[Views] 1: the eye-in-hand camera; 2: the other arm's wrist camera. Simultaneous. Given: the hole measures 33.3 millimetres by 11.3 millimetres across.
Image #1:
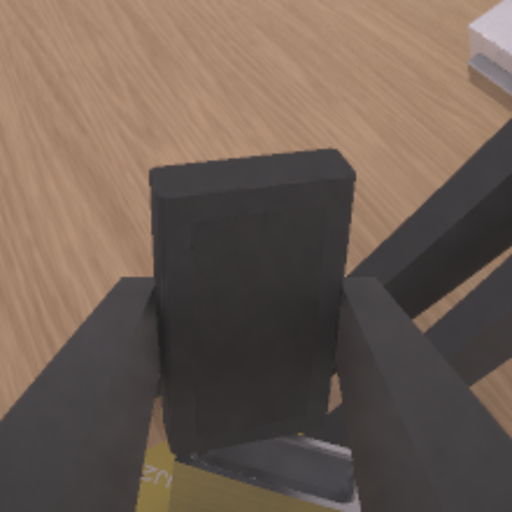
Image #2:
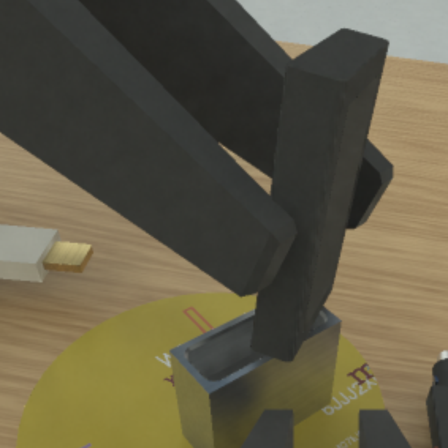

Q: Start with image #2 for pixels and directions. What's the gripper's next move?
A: Swing the gripped part's rear end 5.9 degrees left and 3.7 degrees toward the camera, pivoting on its tip. Twist it 30.8 degrees clockwise, as seen from its rear end. Shift the gripped part 8.1 mm left and 2.7 mm toward the camera. Then push it straight in.

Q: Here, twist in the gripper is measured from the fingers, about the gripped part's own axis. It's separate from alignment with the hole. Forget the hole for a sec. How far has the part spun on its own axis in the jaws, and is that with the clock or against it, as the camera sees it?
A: 15.4 degrees against the clock

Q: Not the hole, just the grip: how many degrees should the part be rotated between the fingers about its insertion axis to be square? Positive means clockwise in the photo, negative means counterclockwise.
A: 15.4°
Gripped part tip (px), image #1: (245, 425)
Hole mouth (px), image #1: (276, 459)
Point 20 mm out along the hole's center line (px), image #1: (294, 394)
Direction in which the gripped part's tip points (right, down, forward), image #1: [-0.02, 0.87, 0.50]
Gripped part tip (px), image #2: (294, 316)
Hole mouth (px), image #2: (259, 334)
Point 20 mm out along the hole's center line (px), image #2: (258, 266)
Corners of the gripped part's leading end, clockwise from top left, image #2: (297, 275), (333, 287), (291, 364), (248, 349)
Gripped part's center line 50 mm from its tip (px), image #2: (334, 99)
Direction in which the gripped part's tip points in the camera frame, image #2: [-0.18, 0.74, 0.64]
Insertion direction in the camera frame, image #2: [-0.08, 0.71, 0.70]
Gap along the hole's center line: 3.8 mm
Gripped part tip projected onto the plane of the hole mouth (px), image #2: (293, 327)
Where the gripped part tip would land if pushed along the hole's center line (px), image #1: (242, 437)

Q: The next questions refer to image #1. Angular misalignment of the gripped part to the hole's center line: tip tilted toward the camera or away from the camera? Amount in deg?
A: Toward, 1.4 degrees

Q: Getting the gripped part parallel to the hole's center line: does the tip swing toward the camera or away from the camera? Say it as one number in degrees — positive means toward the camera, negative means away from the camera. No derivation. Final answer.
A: -1.4
